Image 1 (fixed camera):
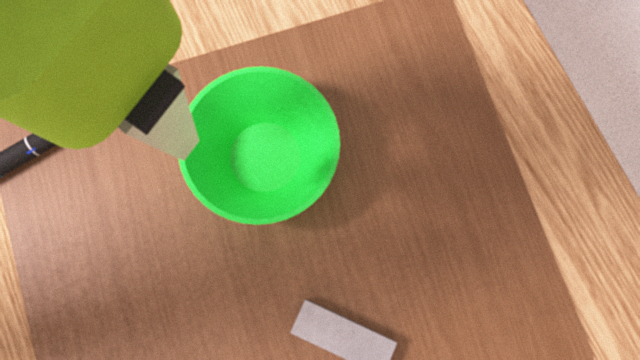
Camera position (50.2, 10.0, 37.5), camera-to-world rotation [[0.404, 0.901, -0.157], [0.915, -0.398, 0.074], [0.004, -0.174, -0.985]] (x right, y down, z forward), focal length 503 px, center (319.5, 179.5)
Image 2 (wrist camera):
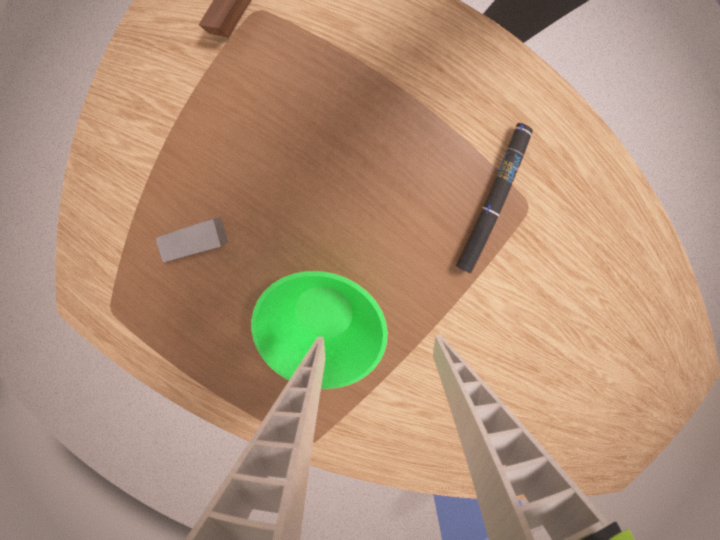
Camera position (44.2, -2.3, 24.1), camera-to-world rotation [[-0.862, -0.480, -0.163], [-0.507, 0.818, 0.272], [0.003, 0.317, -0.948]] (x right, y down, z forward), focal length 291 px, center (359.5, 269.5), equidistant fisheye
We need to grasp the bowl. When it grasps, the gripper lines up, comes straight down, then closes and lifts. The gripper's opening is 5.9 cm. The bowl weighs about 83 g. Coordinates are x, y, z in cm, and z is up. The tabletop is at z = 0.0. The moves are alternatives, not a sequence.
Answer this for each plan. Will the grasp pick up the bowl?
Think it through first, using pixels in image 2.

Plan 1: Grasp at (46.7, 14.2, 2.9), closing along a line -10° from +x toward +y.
Open fingertips: (215, 312) and (268, 351)
Their height above the table: 2.9 cm
Way in: a finger hits the bowl at (267, 357).
Answer: No

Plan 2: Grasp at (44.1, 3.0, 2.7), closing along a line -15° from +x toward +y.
Open fingertips: (297, 211) and (352, 265)
Their height above the table: 2.7 cm
Way in: a finger hits the bowl at (348, 282).
Answer: No
